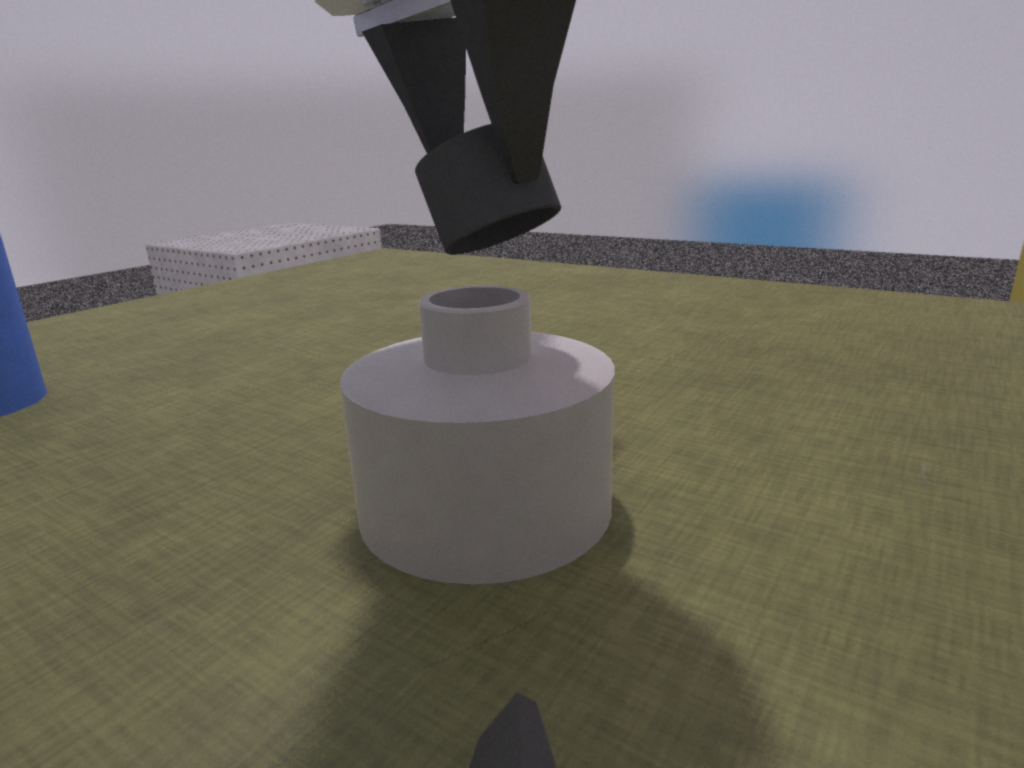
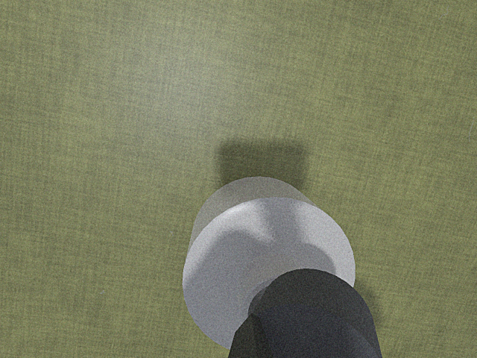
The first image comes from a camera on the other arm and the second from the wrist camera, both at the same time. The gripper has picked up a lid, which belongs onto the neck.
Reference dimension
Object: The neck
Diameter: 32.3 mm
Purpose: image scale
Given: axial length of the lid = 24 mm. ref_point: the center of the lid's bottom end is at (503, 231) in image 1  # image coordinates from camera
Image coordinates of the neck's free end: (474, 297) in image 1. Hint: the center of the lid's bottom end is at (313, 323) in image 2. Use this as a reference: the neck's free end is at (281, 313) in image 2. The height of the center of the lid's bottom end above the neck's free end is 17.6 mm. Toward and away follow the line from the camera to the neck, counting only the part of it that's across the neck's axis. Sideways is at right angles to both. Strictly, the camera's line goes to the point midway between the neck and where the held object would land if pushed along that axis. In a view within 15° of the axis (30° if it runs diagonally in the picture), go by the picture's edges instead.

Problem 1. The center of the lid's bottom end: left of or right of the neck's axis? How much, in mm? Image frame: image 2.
Right, 8.9 mm
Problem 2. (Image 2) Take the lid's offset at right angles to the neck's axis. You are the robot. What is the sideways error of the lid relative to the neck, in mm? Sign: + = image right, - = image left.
+8.9 mm
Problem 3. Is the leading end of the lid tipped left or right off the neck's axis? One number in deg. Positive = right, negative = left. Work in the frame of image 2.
19
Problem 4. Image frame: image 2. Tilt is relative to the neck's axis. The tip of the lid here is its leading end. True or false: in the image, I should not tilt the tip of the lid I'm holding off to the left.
False
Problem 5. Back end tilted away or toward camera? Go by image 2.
toward
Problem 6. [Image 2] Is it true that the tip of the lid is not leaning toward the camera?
Yes
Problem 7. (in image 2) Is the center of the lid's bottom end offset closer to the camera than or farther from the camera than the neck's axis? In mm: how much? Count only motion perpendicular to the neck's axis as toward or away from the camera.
Closer, 6.4 mm
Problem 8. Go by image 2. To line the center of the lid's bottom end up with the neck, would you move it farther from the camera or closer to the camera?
Farther
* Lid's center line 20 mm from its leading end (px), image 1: (479, 165)
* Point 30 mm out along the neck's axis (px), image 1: (468, 189)
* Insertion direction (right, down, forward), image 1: [0.03, 0.94, 0.35]
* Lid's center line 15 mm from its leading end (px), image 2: (308, 353)
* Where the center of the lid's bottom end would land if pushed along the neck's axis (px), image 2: (297, 290)
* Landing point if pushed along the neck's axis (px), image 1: (505, 291)
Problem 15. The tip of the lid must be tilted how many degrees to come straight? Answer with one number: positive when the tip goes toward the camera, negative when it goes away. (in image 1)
-19°
